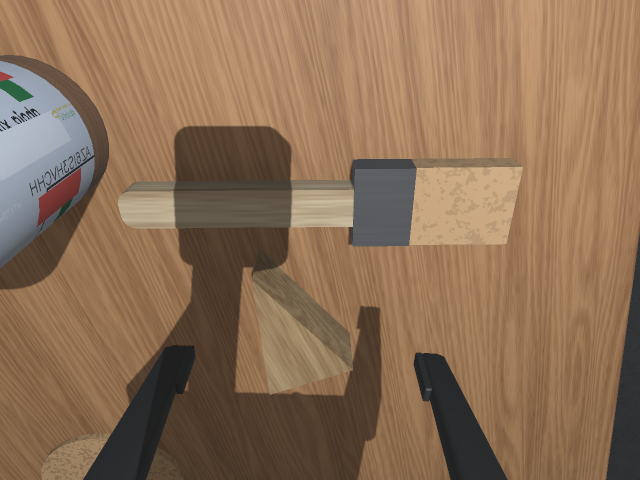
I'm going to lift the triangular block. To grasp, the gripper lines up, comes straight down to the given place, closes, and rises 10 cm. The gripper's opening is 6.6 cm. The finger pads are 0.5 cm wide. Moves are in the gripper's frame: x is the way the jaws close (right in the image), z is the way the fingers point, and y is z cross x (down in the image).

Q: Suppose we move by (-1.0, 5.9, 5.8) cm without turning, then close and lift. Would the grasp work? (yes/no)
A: no
